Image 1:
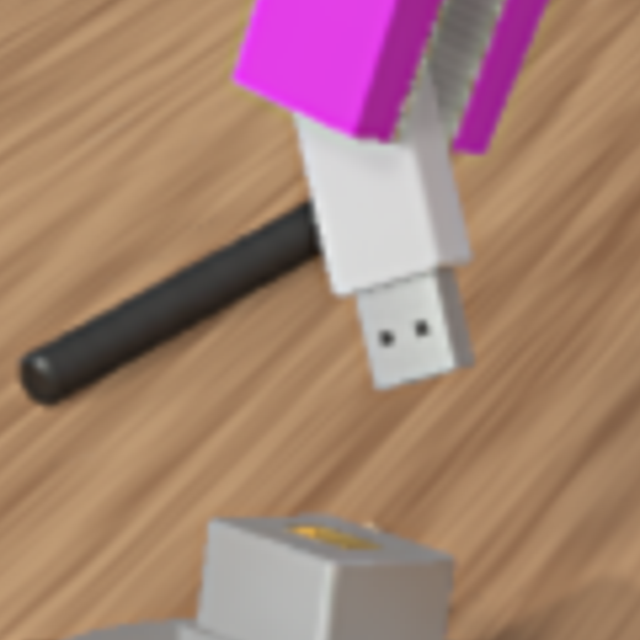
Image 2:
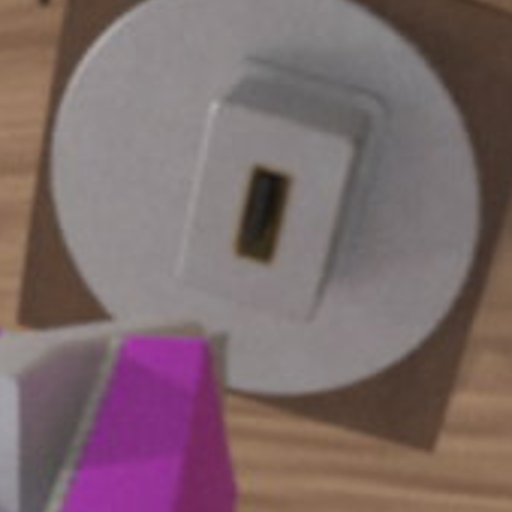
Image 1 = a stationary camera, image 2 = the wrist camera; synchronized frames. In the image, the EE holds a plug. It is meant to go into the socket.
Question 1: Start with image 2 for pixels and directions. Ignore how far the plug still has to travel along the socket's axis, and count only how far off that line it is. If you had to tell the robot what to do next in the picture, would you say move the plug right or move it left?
I'd say move it right.
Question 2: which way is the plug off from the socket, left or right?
left
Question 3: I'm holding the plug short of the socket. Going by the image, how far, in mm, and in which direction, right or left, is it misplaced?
2 mm, left
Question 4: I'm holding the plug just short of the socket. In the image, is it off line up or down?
down
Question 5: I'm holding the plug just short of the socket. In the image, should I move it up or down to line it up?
up
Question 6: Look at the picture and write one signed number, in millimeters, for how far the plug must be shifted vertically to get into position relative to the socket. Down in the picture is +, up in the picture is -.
-12 mm
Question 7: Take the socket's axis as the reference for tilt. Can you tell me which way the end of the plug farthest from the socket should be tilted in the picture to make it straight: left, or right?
Right
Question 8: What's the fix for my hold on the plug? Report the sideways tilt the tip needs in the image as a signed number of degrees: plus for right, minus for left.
-4°
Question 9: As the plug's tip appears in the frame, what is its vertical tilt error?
Tip tilted down
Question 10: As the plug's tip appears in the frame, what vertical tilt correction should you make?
Tip tilted up
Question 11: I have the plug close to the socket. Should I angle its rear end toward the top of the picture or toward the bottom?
Bottom
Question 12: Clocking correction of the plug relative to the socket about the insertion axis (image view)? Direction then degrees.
CW 15 deg
